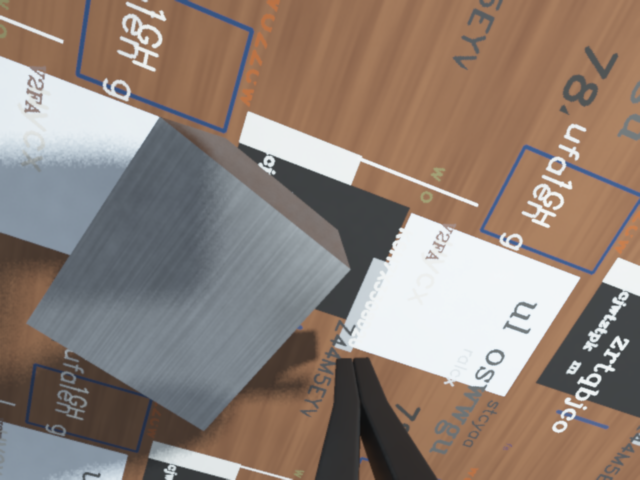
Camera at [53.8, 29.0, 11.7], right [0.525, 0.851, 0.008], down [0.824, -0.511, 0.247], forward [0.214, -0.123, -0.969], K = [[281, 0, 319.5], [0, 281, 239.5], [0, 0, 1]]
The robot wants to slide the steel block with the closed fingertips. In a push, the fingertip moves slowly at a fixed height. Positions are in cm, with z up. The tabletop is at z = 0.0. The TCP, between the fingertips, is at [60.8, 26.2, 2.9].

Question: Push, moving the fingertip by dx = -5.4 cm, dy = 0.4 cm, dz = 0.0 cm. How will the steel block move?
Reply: It slides, and turns counterclockwise by about 30° (seen from above).

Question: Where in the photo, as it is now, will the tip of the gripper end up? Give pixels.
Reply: [281, 251]

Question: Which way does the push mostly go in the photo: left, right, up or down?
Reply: up

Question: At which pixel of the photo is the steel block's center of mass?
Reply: [216, 266]

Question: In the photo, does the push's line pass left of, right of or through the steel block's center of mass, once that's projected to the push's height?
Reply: Right of it
